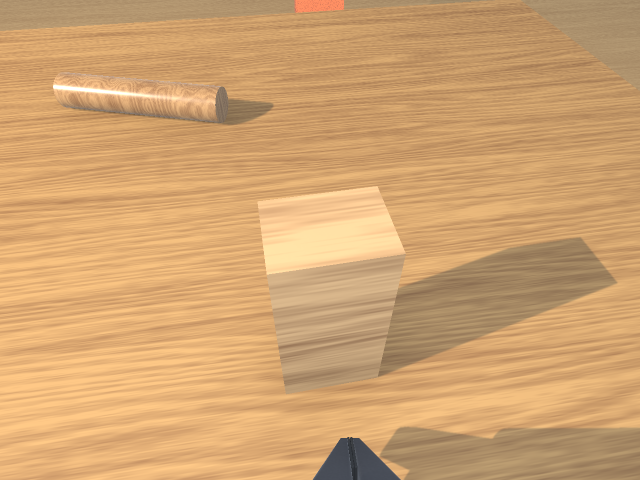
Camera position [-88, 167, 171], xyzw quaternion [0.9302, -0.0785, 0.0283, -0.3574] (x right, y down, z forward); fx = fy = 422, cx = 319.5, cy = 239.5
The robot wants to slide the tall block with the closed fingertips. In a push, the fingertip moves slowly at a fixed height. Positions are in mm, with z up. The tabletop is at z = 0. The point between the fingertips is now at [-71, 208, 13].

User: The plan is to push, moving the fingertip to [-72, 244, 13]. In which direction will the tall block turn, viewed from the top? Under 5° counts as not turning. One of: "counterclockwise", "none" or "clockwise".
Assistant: none

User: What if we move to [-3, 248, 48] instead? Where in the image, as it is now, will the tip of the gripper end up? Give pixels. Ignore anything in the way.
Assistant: [513, 273]

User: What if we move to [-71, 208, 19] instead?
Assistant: [350, 445]

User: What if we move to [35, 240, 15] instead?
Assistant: [579, 323]

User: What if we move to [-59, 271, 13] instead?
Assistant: [346, 297]
